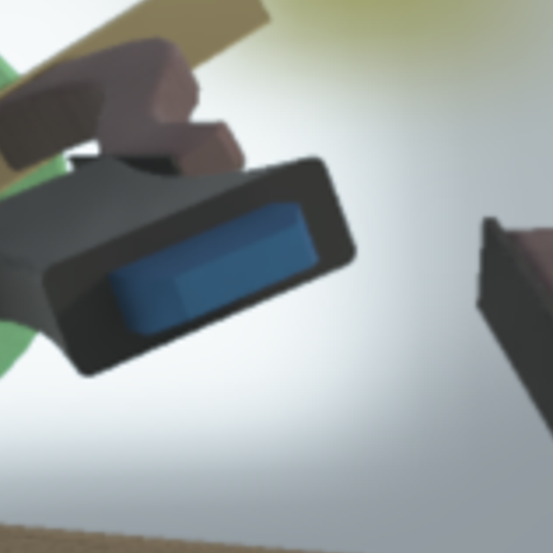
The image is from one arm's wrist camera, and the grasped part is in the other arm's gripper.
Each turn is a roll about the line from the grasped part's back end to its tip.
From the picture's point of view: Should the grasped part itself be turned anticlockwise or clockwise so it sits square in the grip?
anticlockwise

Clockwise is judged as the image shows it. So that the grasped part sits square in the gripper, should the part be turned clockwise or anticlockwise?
anticlockwise

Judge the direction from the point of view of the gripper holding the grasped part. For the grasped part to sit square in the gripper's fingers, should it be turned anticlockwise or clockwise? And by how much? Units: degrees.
10 deg clockwise
